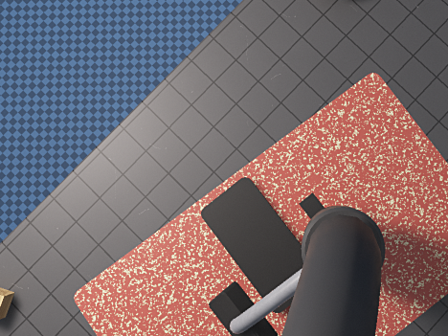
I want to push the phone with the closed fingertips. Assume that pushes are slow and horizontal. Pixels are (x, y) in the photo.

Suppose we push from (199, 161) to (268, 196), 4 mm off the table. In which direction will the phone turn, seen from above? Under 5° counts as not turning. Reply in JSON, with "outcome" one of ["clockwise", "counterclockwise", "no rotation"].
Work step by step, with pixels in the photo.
In the photo, it goes mostly right.
The center of mass is at (261, 243).
The push's line passes above the center of mass.
Pushing right, above the center of mass, turns it clockwise.
Answer: {"outcome": "clockwise"}
